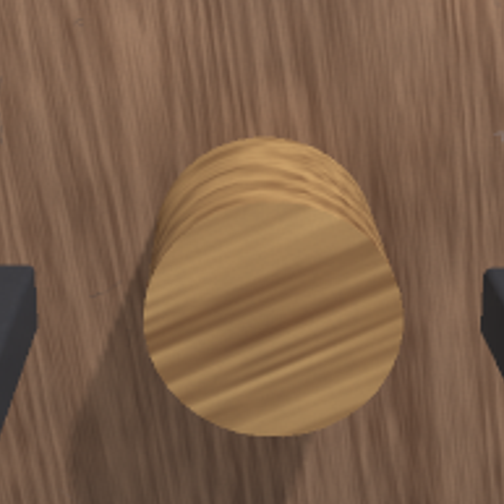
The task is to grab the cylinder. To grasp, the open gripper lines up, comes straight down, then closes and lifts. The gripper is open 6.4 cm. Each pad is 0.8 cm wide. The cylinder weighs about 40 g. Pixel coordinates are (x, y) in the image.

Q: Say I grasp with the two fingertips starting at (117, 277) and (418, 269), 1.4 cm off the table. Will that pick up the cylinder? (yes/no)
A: yes
